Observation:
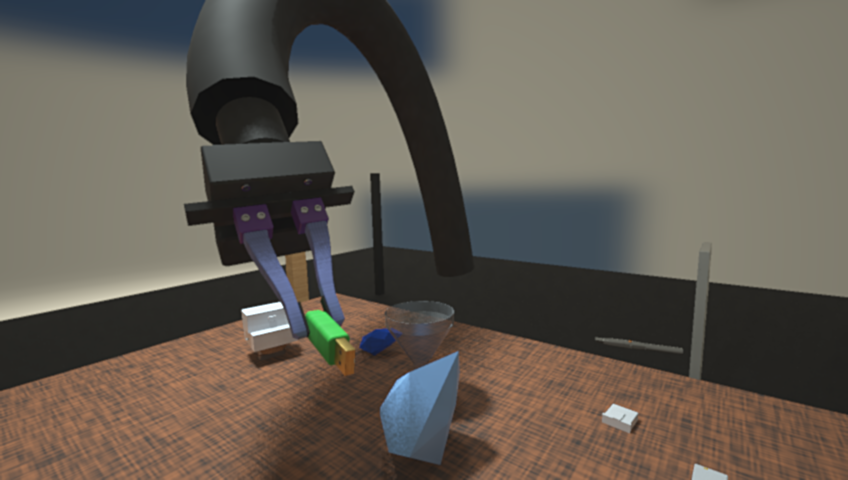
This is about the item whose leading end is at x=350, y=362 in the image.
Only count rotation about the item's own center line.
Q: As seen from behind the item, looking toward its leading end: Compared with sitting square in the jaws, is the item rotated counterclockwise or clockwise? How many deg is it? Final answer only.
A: Counterclockwise, 8 degrees
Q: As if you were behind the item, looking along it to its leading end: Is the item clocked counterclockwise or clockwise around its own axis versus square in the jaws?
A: Counterclockwise
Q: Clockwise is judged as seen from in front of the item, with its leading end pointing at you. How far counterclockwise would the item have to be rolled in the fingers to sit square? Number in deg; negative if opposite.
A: 8
